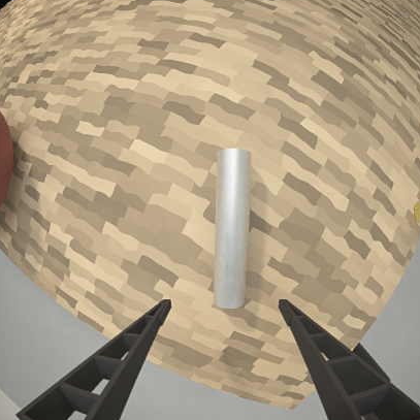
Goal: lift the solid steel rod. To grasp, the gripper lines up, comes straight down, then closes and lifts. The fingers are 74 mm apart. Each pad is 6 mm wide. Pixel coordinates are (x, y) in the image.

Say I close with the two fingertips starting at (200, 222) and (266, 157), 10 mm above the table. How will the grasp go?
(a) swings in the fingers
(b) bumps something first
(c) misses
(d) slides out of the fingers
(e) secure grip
a
